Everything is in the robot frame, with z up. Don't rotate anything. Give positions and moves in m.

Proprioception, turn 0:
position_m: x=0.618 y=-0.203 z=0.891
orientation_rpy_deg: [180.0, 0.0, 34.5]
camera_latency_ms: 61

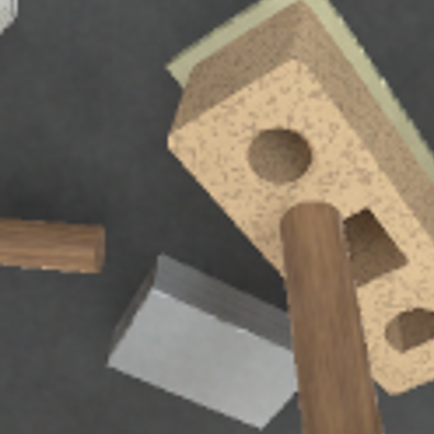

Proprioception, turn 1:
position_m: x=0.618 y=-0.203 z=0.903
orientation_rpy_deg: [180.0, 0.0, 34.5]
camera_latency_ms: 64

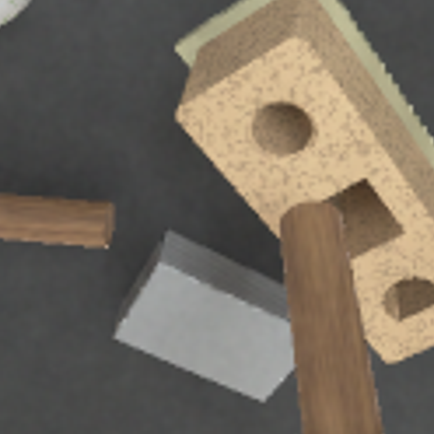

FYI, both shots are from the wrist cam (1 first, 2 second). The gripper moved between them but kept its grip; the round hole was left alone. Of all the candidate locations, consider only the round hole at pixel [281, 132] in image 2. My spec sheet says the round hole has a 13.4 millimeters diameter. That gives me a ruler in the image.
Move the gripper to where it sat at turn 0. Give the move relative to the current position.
x=0.000 y=0.000 z=-0.012
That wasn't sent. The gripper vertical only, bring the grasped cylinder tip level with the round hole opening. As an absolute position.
x=0.618 y=-0.203 z=0.883
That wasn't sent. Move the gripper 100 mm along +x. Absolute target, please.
x=0.718 y=-0.203 z=0.903
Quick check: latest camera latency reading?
64 ms
